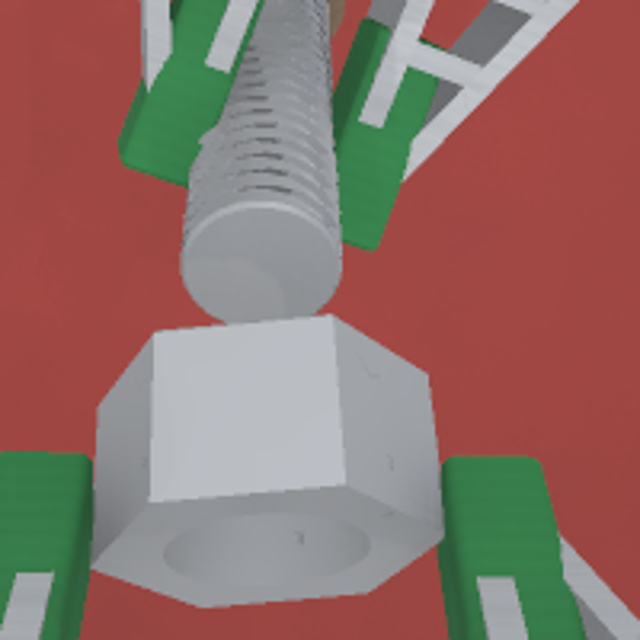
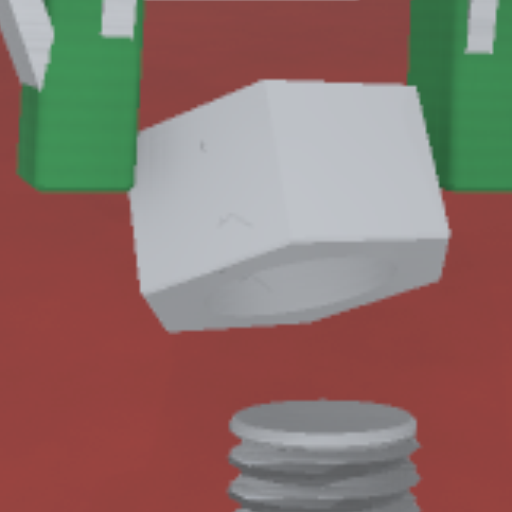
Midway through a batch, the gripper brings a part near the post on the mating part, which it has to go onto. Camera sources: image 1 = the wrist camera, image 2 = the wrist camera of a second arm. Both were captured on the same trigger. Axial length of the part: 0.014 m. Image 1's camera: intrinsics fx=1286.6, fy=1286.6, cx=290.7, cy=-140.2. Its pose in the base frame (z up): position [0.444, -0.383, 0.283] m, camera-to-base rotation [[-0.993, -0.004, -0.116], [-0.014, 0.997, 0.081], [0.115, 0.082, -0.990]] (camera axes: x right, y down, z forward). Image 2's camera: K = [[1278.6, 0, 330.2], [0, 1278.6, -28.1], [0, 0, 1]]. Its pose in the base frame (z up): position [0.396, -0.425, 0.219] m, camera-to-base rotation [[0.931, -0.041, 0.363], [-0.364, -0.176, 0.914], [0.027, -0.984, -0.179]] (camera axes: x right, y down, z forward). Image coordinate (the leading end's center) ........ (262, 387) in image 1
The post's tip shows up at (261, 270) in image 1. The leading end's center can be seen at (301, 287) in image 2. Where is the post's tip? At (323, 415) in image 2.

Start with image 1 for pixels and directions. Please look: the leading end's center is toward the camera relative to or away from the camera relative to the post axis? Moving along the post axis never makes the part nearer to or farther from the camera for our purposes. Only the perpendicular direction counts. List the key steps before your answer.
Image 1: leading end at (262, 387), post at (261, 270)
Image 2: leading end at (301, 287), post at (323, 415)
Let g be the gap along the axis, d the offset away from image 1's camera, and s the offset to the right in image 1
s ≈ 0.3 mm
In image 1 it looks 9.9 mm out along the axis: 0.65 g + 0.76 d = 9.9
In image 2 it looks 10.5 mm out along the axis: 0.98 g + 0.17 d - 0.07 s = 10.5
Solving: g = 10.0 mm, d = 4.5 mm
Answer: away
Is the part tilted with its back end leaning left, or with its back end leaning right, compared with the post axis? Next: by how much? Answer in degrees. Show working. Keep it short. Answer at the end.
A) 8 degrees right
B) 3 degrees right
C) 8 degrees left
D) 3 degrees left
Leading end at (262, 387)
10 mm back along its center line: (266, 505)
If it were straight, that would be at (260, 480)
The difference has a component of 6.7 px right
At about 12.07 px/mm, that's 6.7 / 12.07 = 0.6 mm
Its back end leans asin(0.6 / 10) = 3° that way, so its leading end points left
Answer: B
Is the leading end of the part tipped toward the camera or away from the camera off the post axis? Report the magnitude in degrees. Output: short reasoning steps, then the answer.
If it were straight, the part would be seen about 45° from end-on
It's seen about 66° from end-on
Its back end leans 66 - 45 = 21° away from the camera, so its leading end points toward the camera
Answer: toward, 21 degrees
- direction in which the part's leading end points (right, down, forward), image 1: [-0.05, -0.69, 0.72]
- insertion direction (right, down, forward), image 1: [0.00, -0.39, 0.92]
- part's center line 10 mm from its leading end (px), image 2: (282, 178)
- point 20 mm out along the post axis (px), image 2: (325, 169)
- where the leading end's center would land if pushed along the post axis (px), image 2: (300, 406)
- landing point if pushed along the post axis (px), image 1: (263, 308)
